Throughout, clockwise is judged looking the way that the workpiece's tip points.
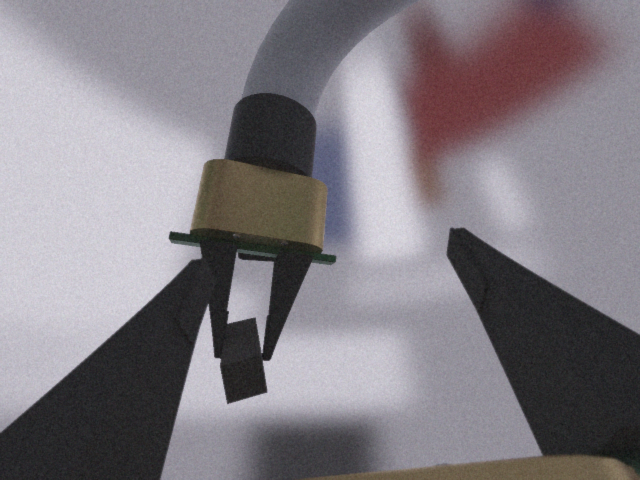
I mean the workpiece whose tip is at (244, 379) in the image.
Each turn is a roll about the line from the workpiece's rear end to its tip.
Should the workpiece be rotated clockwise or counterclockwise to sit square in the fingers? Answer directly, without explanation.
counterclockwise
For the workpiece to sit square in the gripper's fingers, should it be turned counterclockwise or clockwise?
counterclockwise
